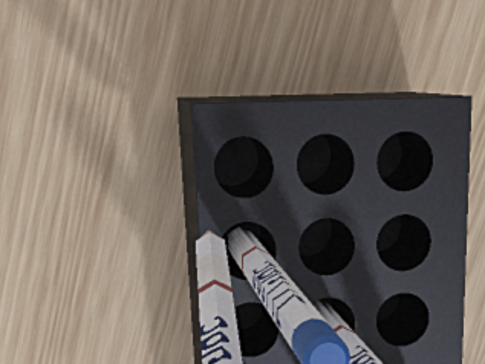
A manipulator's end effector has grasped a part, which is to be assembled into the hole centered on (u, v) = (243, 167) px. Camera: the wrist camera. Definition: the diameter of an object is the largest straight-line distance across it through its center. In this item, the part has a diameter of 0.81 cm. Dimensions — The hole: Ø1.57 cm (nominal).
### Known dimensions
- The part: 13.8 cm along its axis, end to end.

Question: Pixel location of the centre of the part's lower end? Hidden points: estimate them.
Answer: (208, 231)
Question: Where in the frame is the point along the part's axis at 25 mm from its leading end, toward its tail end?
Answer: (211, 263)
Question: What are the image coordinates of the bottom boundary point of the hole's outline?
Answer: (244, 198)
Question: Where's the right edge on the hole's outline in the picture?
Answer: (273, 167)
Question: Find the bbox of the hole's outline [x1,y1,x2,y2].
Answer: [213, 136, 273, 198]
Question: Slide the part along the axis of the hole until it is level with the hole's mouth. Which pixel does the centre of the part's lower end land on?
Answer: (205, 226)
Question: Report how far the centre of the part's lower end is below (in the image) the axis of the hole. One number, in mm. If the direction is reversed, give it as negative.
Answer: 15
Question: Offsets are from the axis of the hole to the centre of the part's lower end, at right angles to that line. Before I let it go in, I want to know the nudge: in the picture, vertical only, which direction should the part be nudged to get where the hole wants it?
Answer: Up
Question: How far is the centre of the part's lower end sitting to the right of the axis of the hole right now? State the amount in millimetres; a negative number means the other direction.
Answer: -11
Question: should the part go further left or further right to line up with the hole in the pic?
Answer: further right
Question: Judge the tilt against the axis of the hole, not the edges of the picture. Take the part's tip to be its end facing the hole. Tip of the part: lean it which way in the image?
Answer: Left
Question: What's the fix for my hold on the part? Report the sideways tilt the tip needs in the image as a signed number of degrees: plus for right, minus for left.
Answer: -4°
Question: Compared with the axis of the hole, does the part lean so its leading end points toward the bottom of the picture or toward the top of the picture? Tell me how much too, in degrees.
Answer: 8° up
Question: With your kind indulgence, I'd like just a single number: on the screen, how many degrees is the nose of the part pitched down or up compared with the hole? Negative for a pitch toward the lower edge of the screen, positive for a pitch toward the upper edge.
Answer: +8°
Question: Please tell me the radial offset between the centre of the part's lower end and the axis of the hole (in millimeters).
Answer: 18
